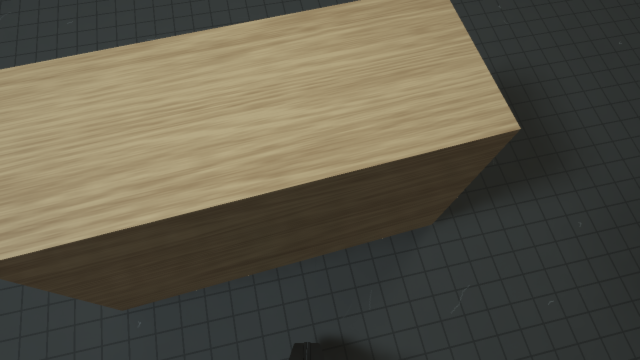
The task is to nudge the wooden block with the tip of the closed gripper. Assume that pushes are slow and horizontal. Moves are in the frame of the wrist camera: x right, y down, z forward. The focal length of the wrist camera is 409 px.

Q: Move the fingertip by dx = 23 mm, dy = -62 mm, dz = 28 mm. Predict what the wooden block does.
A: It slides, and turns counterclockwise by about 15° (seen from above).

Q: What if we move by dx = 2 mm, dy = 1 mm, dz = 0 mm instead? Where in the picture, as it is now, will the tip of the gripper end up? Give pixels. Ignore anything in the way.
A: (312, 351)

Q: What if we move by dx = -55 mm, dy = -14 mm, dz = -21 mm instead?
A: (160, 333)

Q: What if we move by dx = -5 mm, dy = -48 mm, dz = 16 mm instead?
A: (296, 232)

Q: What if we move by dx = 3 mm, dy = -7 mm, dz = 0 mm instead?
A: (314, 333)
